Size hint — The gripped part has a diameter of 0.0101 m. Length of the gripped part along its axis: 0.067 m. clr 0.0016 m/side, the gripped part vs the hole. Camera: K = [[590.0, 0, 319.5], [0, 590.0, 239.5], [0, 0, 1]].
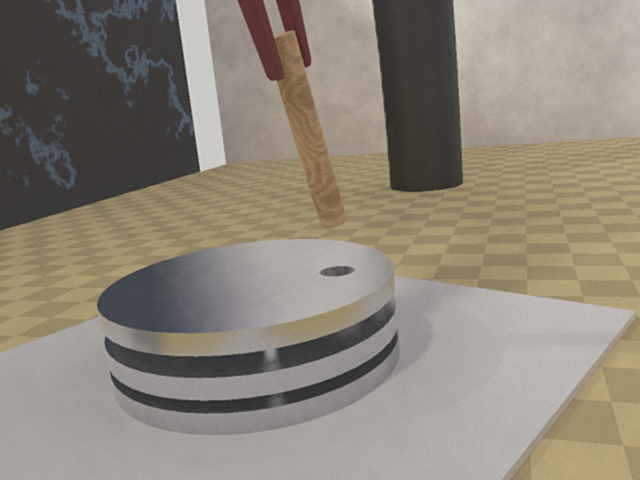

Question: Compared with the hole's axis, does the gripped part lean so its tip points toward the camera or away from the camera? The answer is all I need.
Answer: away

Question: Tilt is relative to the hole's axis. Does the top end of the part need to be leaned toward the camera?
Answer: No

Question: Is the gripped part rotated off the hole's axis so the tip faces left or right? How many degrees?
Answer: right, 10.2°

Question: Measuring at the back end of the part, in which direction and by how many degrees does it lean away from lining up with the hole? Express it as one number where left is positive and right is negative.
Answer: +10.2°

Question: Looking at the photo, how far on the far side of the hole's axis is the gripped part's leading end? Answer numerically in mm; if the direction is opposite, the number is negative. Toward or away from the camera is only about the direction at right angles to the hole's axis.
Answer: -1.7

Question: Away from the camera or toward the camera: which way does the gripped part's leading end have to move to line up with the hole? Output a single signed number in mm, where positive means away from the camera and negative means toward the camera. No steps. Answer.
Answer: 1.7

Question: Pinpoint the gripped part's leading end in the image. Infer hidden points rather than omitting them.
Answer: (333, 222)

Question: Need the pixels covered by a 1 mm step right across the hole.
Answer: 2.7

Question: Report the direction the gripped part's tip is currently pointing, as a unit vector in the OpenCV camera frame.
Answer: [0.27, 0.87, 0.41]

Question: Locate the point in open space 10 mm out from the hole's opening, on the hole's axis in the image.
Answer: (334, 245)

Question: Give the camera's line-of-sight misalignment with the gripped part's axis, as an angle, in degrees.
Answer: 66.9°

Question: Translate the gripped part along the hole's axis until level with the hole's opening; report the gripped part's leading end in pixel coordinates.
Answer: (338, 272)
